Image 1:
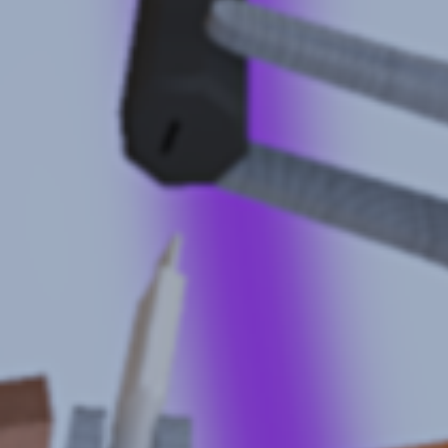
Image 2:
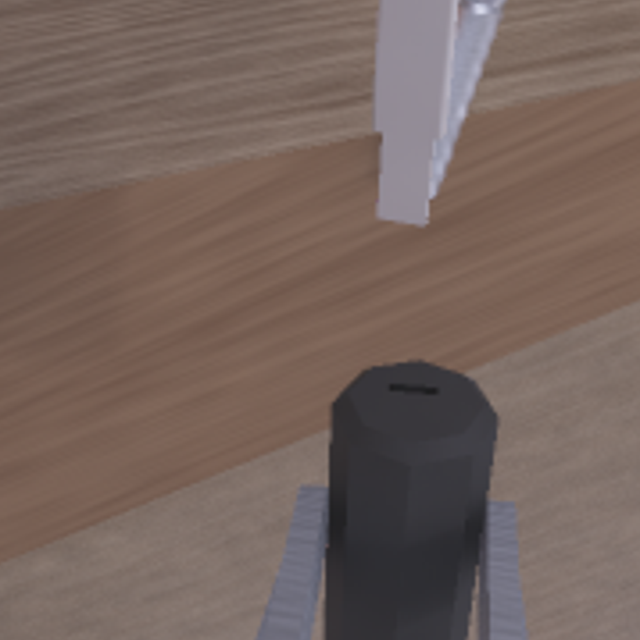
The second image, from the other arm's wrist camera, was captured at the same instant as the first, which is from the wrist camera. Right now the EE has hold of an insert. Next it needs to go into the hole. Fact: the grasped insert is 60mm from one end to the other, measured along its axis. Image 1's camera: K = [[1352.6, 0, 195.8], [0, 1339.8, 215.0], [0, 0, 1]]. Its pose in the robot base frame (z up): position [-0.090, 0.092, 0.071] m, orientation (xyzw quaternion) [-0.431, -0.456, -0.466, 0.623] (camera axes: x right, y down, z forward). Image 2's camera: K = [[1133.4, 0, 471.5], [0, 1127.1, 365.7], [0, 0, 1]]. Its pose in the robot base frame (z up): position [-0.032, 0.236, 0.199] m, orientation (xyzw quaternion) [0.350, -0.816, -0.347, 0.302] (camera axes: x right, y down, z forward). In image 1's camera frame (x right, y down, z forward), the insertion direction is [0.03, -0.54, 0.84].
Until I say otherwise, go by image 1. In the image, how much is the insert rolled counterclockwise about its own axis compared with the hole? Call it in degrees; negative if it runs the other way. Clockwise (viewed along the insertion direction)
-9
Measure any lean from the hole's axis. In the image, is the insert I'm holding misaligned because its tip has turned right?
Yes
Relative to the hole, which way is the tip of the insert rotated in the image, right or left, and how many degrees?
Right, 3 degrees
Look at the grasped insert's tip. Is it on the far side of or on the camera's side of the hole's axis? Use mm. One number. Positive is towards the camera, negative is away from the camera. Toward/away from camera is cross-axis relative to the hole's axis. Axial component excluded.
-3.4
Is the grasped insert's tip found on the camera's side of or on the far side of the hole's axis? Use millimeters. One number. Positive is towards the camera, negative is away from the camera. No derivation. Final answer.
-3.4
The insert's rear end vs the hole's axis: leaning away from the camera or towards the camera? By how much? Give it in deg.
Towards, 1°
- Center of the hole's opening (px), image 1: [169, 137]
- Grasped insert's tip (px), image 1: [169, 247]
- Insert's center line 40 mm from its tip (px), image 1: [135, 429]
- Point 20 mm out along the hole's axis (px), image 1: [163, 204]
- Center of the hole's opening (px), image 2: [413, 389]
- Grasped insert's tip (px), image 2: [402, 220]
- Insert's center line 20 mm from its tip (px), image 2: [415, 52]
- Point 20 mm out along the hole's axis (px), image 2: [424, 258]
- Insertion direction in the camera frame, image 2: [-0.10, 0.81, 0.58]
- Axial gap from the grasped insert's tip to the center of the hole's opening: 26.1 mm
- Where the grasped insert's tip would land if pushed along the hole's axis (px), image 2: [389, 397]
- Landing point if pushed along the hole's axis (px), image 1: [177, 156]
